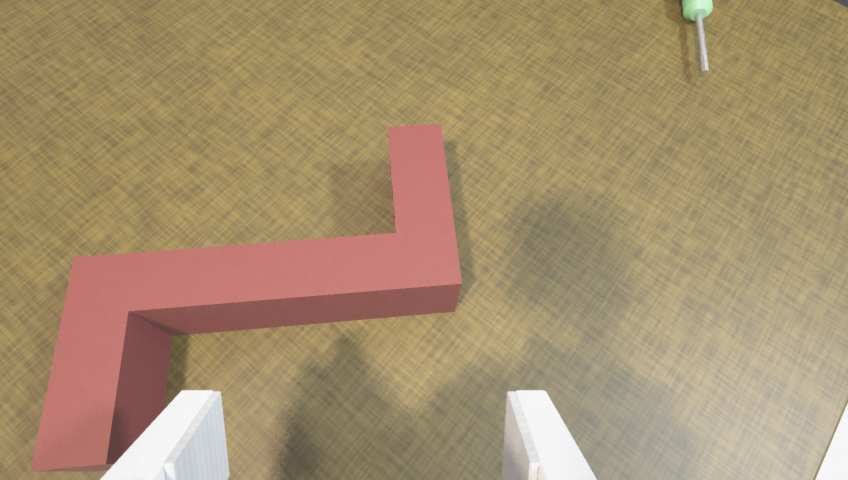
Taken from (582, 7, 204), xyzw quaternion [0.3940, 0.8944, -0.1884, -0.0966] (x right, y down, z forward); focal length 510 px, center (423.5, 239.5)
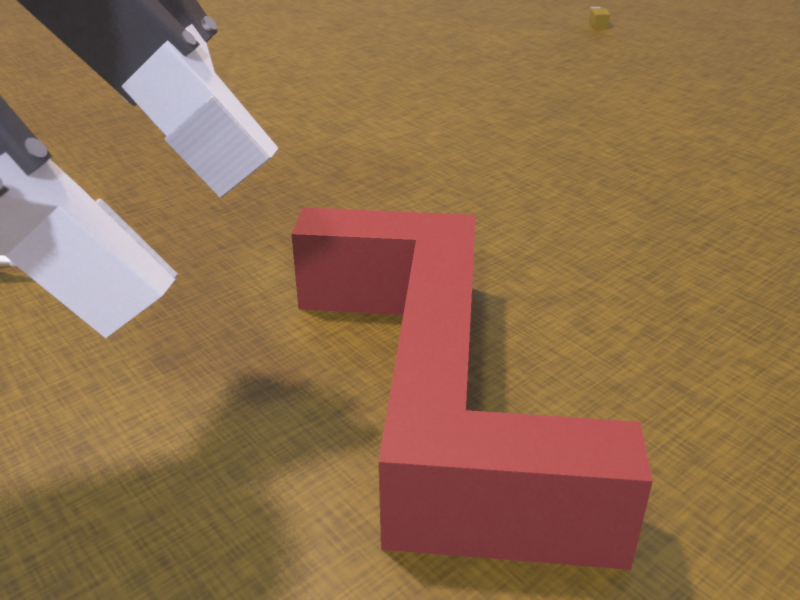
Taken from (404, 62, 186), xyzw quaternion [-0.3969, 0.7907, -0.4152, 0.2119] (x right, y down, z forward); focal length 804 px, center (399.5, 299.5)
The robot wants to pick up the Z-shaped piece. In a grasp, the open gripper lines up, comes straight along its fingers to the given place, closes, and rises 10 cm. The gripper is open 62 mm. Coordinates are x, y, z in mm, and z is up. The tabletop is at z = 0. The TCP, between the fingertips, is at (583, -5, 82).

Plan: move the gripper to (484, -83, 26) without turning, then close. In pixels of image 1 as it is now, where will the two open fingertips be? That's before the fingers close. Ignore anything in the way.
(337, 127) and (483, 129)

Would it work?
Yes.

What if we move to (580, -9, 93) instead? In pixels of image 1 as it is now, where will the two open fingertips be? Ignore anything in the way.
(206, 405) and (506, 405)

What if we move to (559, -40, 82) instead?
(215, 261) and (458, 263)

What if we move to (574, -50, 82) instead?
(138, 276) and (386, 278)

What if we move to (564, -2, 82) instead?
(298, 381) and (564, 382)
